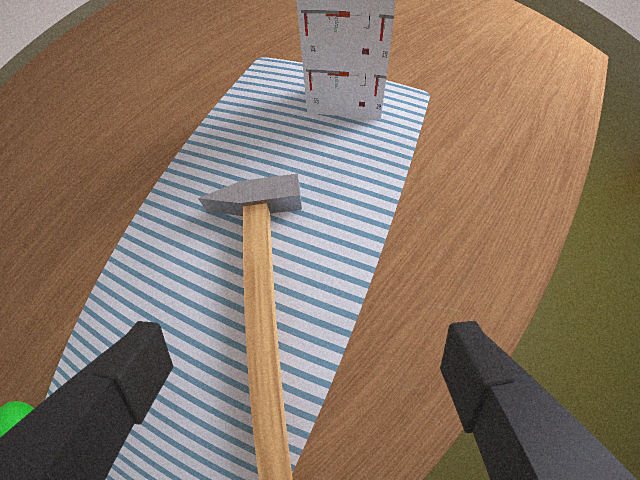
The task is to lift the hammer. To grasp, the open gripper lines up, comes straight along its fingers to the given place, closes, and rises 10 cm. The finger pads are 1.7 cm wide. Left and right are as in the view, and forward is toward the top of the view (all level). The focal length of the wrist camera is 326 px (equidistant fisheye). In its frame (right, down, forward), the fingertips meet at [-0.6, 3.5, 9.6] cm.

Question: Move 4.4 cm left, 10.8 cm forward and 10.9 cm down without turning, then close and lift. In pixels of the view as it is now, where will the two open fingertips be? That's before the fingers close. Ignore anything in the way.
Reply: [204, 222] and [320, 219]

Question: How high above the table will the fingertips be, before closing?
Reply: 1.1 cm

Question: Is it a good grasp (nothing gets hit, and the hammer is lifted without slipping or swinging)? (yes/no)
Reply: yes

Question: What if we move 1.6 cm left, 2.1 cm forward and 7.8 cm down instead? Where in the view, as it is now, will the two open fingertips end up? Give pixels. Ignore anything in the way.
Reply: [210, 328] and [368, 329]

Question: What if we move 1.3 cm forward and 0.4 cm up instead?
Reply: [167, 306] and [443, 305]

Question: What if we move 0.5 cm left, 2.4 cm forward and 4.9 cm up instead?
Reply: [81, 212] and [477, 199]

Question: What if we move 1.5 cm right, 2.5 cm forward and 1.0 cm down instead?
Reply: [224, 287] and [466, 282]
